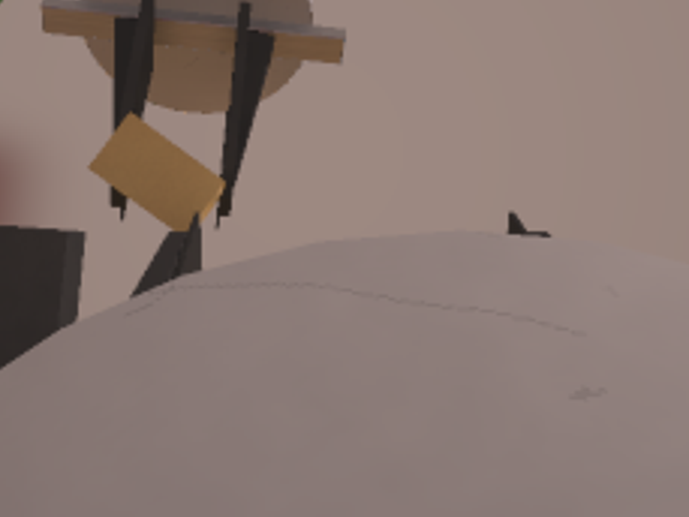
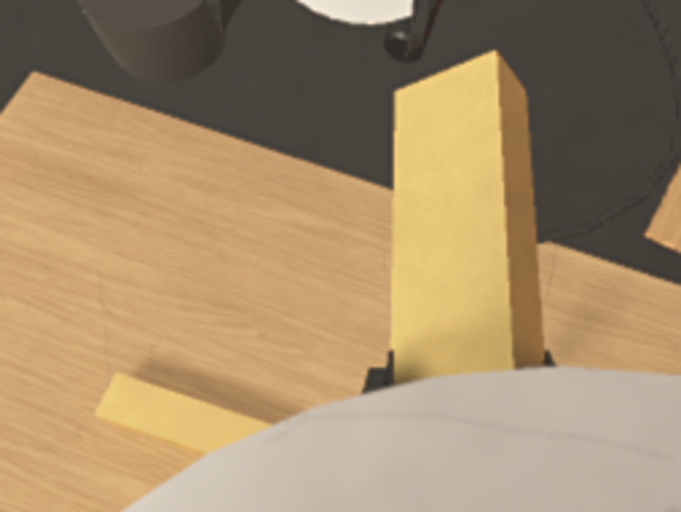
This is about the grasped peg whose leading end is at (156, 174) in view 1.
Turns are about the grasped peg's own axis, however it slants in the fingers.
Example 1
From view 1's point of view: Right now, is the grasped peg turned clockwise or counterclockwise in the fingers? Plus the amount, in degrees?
clockwise, 31°

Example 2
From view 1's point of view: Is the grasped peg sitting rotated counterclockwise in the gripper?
no

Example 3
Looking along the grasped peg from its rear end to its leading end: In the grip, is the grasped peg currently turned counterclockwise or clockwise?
counterclockwise
